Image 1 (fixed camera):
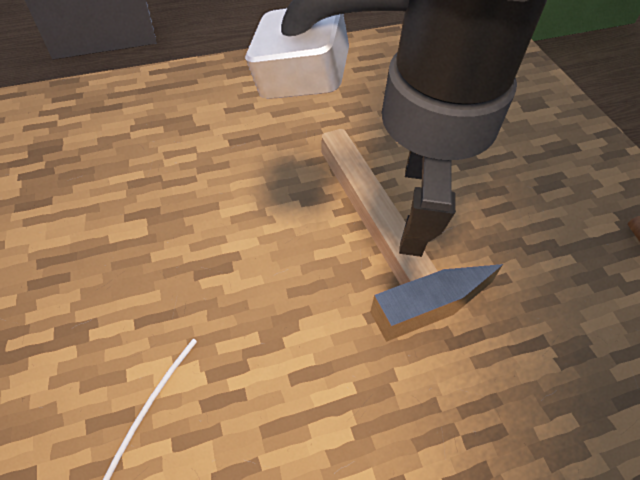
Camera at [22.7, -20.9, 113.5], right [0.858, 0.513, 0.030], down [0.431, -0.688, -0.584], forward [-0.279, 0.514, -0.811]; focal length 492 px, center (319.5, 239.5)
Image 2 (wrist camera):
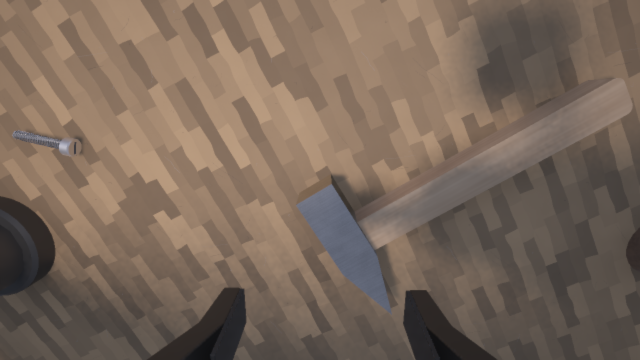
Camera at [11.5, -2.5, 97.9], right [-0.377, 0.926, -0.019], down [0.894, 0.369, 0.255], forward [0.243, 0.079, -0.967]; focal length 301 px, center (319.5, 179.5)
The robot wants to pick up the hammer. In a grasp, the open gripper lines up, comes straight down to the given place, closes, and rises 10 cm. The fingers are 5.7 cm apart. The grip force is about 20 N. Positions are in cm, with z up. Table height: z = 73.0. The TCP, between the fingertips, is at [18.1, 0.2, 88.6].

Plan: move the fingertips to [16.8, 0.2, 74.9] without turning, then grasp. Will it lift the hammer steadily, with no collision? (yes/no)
no

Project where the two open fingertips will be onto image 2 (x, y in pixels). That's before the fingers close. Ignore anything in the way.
[295, 178] and [367, 179]

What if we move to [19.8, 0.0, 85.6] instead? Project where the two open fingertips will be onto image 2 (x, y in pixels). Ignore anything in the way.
[246, 290] and [367, 292]

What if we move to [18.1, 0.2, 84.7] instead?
[266, 252] and [384, 254]

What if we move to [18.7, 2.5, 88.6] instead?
[298, 338] and [452, 340]

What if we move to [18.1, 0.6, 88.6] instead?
[255, 308] and [413, 310]

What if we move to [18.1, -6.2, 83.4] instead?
[152, 196] and [263, 196]

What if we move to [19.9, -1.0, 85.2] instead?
[227, 279] and [346, 281]

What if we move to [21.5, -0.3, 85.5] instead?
[229, 314] and [346, 316]
